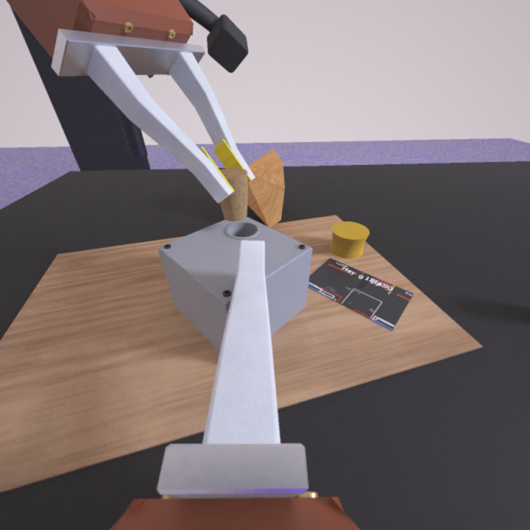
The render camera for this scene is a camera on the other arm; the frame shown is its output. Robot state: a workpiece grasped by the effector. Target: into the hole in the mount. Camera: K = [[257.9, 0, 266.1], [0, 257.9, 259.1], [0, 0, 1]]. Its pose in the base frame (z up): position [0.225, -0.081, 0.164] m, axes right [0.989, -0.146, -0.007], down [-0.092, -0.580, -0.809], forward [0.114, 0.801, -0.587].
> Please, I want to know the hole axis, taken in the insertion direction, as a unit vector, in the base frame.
[0.00, 0.00, -1.00]
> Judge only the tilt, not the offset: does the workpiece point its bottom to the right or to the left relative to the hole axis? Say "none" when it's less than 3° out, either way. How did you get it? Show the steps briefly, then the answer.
Bottom at [235, 216]
30 mm back along its center line: [230, 178]
If it were straight, that would be at [232, 178]
The difference has a component of 1.3 px to the left
At about 1.4 px/mm, that's 1.3 / 1.4 = 0.9 mm
Its upper end leans asin(0.9 / 30) = 2° that way, so its bottom points to the right
Answer: none
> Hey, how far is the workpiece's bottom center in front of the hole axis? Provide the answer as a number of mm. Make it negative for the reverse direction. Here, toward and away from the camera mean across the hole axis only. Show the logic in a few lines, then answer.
Bottom at [235, 216], hole at [243, 229]
Gap along the axis ≈ 10.5 mm
Pushed straight in, it lands at [236, 228]
Its miss has a component of 1.9 px away from the viewer
Scale that way ≈ 0.6 px/mm
Offset = 1.9 / 0.6 = 3.2 mm
Answer: -3.2
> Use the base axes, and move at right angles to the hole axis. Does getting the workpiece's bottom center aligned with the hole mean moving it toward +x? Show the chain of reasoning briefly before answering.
Move to the right ≈ 5.1 mm, along [1.00, -0.03, 0.00]
Move away from the viewer ≈ -3.2 mm, along [0.03, 1.00, 0.00]
x: 5.1 × 1.0 + -3.2 × 0.03 = 5.0 mm
Answer: Yes
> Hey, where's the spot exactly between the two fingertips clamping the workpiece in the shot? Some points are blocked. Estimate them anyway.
[237, 189]
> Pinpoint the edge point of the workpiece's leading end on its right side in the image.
[246, 215]
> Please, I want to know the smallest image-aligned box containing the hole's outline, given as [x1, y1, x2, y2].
[228, 222, 257, 237]
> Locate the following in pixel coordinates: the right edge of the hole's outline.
[257, 228]
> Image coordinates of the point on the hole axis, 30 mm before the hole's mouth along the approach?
[240, 193]
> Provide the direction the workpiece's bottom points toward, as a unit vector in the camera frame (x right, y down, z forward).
[0.04, 0.82, 0.57]
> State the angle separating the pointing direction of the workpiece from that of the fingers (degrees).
37
